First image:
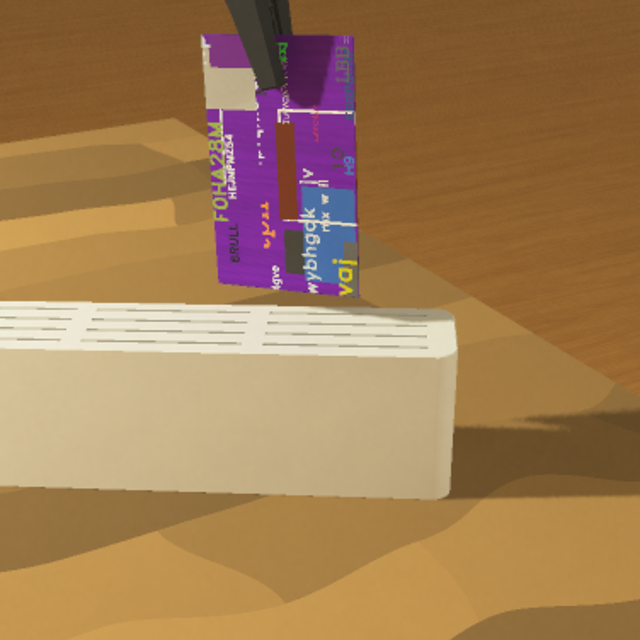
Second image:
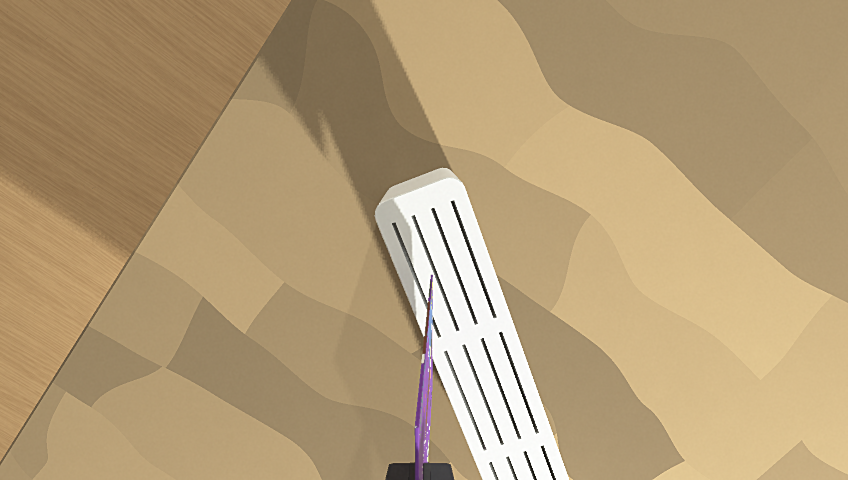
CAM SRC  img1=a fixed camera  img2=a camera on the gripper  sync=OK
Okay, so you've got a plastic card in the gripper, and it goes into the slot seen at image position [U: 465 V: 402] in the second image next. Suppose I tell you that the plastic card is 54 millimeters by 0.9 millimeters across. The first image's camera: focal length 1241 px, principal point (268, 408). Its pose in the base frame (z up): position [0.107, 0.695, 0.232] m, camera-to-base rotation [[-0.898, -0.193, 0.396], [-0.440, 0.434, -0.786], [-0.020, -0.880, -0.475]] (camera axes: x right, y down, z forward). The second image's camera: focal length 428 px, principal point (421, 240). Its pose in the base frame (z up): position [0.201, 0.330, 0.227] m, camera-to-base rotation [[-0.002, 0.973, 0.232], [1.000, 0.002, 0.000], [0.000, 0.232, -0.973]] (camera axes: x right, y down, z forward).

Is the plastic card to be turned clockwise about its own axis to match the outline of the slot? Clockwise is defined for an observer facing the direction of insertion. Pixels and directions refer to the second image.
No
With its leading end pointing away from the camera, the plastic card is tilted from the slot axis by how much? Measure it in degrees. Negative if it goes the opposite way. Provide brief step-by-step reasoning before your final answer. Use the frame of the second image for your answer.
If it were straight, the plastic card would be seen about 26° from end-on
It's seen about 30° from end-on
Its back end leans 30 - 26 = 4° further from the camera, so its leading end points nearer to the camera
Answer: -4
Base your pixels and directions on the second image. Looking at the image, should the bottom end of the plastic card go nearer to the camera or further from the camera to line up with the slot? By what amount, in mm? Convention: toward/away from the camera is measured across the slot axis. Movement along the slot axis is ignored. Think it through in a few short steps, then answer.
The second image: leading end at (431, 334), slot at (465, 402)
The first image: leading end at (287, 290), slot at (172, 310)
Let g be the gap along the axis, d the offset away from the second image's camera, and s the offset to the right in the second image
s ≈ -11.3 mm
In the second image it looks -28.0 mm out along the axis: 0.57 g + 0.82 d + 0.04 s = -28.0
In the first image it looks 4.9 mm out along the axis: 0.92 g + 0.17 d - 0.37 s = 4.9
Solving: g = 8.0 mm, d = -39.2 mm
Answer: 39.2 mm further
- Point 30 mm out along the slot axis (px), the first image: (167, 230)
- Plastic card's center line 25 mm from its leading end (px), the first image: (284, 220)
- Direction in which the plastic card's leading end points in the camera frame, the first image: [0.05, 0.91, 0.40]
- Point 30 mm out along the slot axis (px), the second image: (473, 448)
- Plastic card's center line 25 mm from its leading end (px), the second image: (429, 369)
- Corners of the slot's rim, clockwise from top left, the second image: (444, 352), (447, 351), (486, 448), (483, 449)
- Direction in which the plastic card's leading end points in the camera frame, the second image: [0.06, -0.29, 0.95]
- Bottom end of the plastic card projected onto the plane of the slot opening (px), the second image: (431, 326)
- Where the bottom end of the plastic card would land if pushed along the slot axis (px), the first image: (287, 311)
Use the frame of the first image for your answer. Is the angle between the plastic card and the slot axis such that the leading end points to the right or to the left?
Right
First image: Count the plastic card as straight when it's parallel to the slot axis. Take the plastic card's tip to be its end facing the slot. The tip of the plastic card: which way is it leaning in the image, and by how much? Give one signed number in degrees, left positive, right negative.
-2°
